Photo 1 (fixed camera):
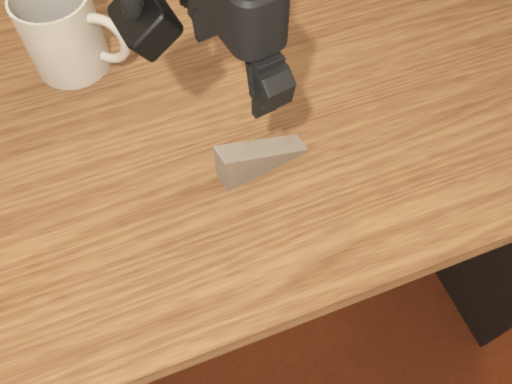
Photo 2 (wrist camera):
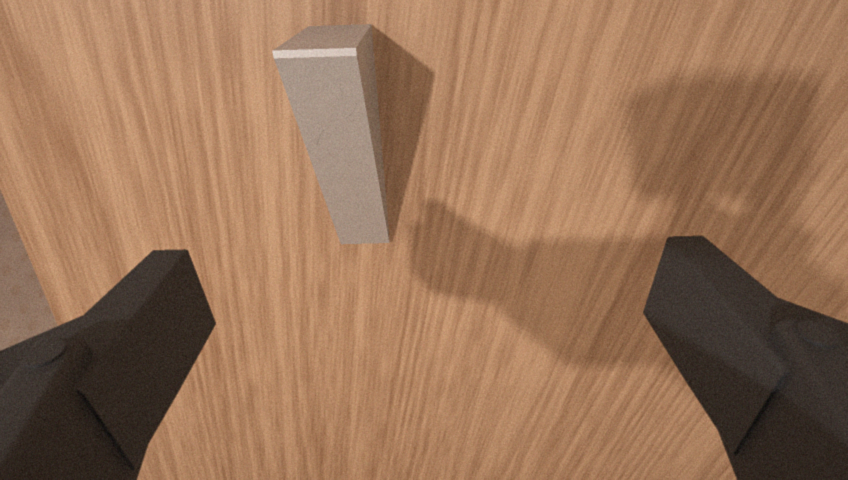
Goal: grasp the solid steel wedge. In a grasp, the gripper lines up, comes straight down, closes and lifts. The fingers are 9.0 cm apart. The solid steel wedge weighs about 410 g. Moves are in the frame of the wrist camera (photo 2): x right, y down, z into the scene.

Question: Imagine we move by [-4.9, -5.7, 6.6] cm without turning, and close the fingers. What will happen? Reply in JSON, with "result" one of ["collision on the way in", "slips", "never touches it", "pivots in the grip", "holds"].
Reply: {"result": "holds"}

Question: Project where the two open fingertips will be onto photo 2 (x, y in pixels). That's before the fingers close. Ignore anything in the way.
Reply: [158, 106] and [415, 98]

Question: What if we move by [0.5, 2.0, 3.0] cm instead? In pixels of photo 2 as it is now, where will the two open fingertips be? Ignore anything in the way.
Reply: [276, 351] and [613, 342]

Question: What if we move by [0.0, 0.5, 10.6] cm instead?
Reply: [323, 274] and [528, 268]

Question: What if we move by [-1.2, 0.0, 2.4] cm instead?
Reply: [200, 278] and [556, 269]

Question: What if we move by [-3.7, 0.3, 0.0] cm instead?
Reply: [16, 304] and [466, 292]
